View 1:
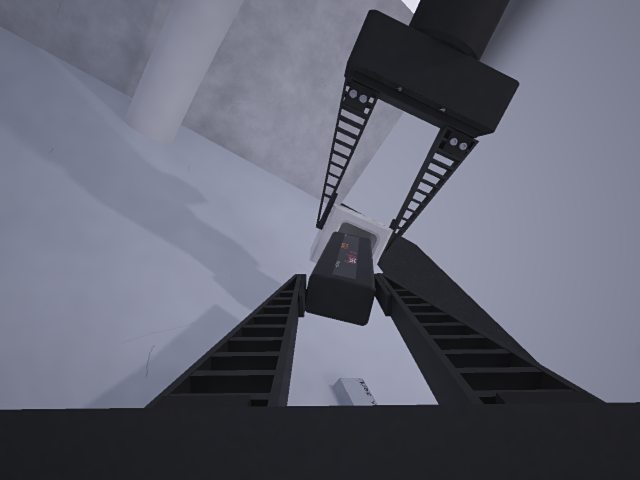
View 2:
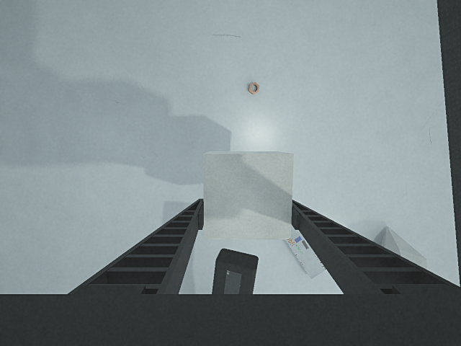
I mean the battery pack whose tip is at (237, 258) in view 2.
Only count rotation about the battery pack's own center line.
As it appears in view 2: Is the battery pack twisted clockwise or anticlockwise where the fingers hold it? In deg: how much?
11.4 deg anticlockwise

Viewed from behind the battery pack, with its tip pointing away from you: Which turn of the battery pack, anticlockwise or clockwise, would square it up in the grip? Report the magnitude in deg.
11.4 deg anticlockwise

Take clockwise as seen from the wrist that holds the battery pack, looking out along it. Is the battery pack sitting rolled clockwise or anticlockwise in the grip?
Clockwise

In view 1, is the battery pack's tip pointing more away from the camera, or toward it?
Away

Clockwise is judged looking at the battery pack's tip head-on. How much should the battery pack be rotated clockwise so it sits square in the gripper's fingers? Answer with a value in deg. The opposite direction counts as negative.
11.4
